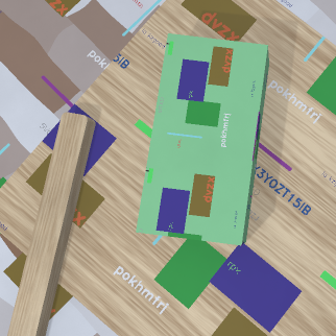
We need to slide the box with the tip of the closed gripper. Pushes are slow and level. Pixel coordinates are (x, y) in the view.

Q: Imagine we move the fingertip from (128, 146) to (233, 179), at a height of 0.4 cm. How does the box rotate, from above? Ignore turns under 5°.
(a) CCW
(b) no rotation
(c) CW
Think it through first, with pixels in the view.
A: In the view, it goes mostly right.
The center of mass is at (208, 140). Projected to the push's height, it's at (211, 144).
The push's line passes below the center of mass.
Pushing right, below the center of mass, turns it counterclockwise.
Answer: a
